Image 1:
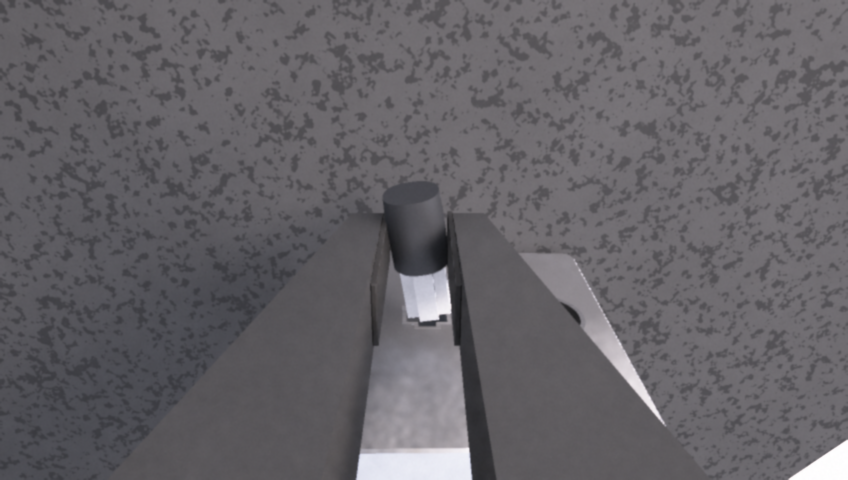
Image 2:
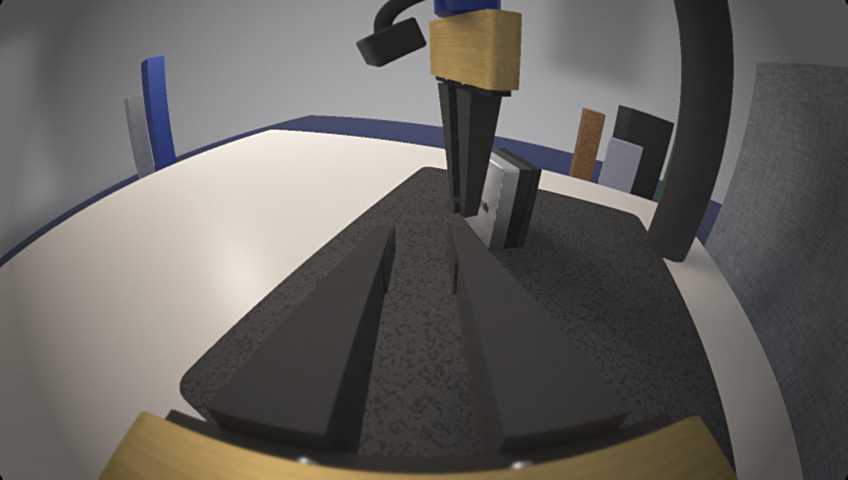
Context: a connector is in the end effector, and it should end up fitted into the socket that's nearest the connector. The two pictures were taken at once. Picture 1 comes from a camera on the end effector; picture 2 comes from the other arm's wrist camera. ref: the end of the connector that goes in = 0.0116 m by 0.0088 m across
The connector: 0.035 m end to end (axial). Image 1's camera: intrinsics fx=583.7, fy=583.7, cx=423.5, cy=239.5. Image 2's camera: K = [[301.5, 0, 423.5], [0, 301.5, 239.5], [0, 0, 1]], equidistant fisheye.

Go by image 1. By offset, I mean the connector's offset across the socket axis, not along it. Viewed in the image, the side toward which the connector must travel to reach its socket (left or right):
Left
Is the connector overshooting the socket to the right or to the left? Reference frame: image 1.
right
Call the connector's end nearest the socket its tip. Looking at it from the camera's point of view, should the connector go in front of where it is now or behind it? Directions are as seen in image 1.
behind
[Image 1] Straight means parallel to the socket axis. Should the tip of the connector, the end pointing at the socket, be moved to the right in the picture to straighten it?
No
